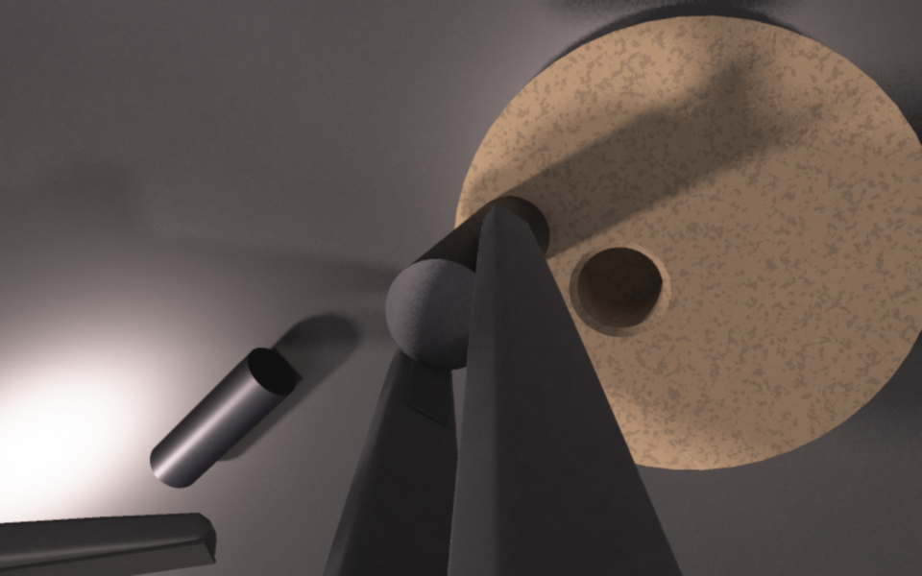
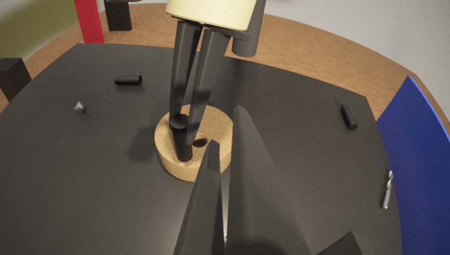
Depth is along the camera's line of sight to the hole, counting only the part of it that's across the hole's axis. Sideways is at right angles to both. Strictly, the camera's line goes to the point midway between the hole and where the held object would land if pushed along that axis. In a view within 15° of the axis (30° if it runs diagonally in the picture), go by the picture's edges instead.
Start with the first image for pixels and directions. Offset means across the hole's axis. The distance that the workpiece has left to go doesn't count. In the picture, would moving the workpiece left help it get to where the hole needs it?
No

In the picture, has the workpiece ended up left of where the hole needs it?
Yes

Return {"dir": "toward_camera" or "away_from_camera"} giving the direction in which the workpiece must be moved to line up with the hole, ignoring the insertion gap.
{"dir": "away_from_camera"}

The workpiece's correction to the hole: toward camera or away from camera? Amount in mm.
Away from camera, 1.4 mm.
